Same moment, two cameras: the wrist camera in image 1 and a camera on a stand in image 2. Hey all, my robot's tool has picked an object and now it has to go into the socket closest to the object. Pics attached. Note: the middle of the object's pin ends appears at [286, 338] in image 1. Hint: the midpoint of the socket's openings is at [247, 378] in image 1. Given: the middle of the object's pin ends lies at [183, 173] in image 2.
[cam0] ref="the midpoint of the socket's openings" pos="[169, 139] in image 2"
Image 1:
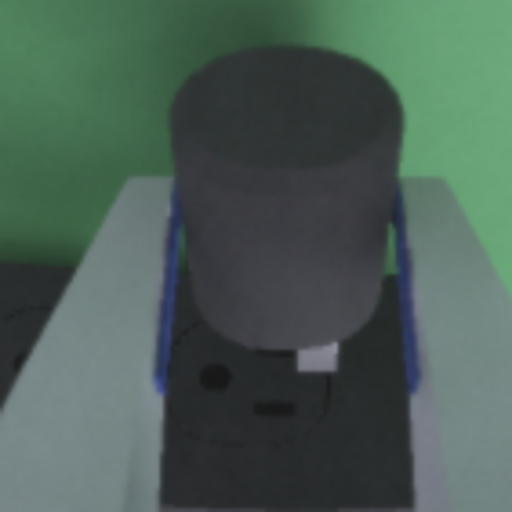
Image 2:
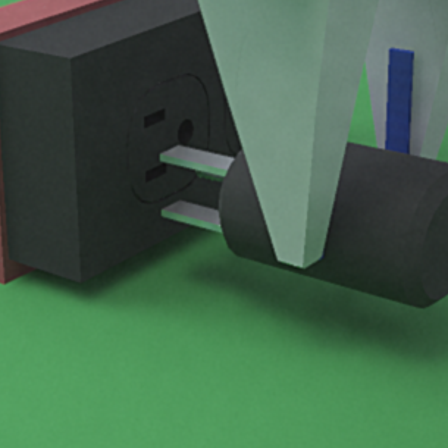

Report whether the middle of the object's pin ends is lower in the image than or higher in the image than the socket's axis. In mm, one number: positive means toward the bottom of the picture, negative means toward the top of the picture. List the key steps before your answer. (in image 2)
Tip at [183, 173], socket at [169, 139]
Gap along the axis ≈ 9.2 mm
Pushed straight in, it lands at [150, 165]
Its miss has a component of 29.9 px toward the bottom of the picture
Scale that way ≈ 4.51 px/mm
Offset = 29.9 / 4.51 = 6.6 mm
=> 6.6
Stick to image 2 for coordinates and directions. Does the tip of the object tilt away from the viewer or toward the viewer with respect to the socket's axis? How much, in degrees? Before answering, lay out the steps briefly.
If it were straight, the object would be seen about 55° from end-on
It's seen about 55° from end-on
Its rear end leans 55 - 55 = 0°
=> 0 degrees
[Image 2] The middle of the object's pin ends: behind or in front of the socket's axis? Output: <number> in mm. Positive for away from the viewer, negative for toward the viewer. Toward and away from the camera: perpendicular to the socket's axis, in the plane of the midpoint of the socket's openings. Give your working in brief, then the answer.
Image 2: tip at [183, 173], socket at [169, 139]
Image 1: tip at [286, 338], socket at [247, 378]
Let g be the gap along the axis, d the offset away from image 2's camera, and s the offset downward in image 2
s ≈ 6.6 mm
In image 2 it looks 4.6 mm out along the axis: 0.81 g + 0.58 d - 0.01 s = 4.6
In image 1 it looks 7.5 mm across the axis (right is positive): -0.86 d + 0.51 s = 7.5
Solving: g = 9.2 mm, d = -4.8 mm
=> -4.8
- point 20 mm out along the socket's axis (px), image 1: [243, 329]
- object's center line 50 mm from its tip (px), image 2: [391, 224]
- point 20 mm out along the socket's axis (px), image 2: [244, 156]
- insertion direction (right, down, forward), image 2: [-0.71, -0.23, 0.67]
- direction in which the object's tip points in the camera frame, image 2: [-0.71, -0.23, 0.67]
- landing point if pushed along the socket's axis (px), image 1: [286, 360]
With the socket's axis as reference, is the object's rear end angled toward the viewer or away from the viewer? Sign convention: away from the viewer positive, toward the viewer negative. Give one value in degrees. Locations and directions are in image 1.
0
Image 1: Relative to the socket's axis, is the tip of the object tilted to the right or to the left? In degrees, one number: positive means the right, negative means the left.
0
